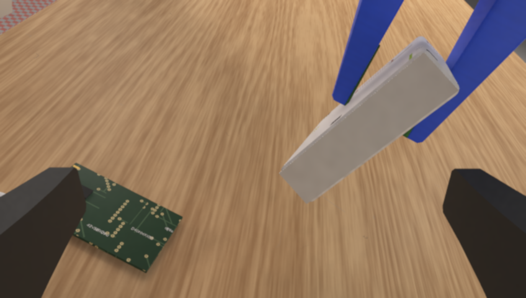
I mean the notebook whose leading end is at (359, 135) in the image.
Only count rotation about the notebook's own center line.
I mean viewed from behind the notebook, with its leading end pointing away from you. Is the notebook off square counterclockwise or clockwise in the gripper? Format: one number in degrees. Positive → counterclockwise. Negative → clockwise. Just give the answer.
18.6
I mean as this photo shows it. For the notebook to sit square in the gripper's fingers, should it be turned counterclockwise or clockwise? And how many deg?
Counterclockwise, 18.6°
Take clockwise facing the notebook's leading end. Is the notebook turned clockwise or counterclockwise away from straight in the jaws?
Clockwise
